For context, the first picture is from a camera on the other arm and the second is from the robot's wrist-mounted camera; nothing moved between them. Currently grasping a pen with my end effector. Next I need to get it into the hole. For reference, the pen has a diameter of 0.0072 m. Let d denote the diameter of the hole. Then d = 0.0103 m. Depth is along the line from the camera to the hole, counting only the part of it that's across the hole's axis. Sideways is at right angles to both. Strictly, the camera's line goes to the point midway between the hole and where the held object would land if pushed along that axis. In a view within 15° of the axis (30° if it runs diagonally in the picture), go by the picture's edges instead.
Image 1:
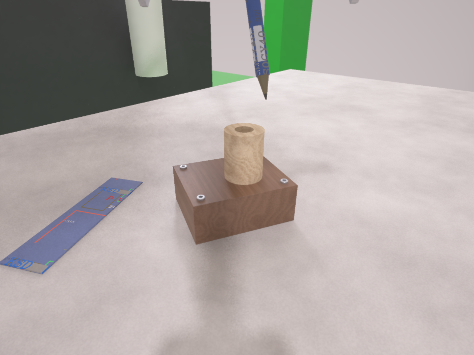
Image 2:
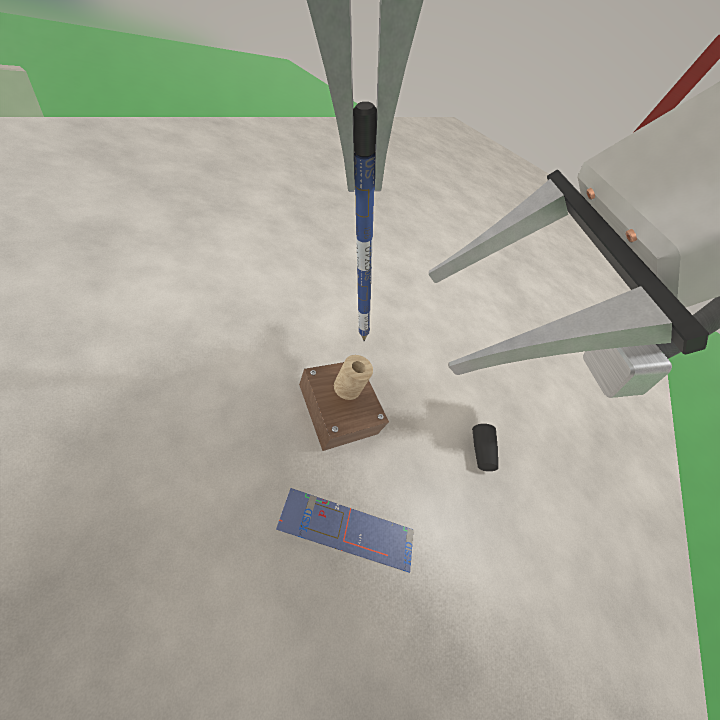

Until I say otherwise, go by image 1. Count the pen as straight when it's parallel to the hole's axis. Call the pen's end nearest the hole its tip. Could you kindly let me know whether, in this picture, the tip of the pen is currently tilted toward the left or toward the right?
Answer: The tip is tilted toward the right.

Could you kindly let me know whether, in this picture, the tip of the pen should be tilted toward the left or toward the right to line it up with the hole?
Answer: The tip should be tilted toward the left.

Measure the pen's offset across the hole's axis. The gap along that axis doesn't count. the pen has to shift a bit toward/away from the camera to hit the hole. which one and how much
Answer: toward, 1.6 mm

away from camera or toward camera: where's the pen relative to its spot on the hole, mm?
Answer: away from camera, 1.6 mm

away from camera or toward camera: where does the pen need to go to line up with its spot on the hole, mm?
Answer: toward camera, 1.6 mm

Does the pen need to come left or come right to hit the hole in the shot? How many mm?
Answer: Left, 10.9 mm

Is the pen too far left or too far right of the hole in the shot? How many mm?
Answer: Right, 10.9 mm

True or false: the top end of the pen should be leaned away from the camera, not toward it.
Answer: False
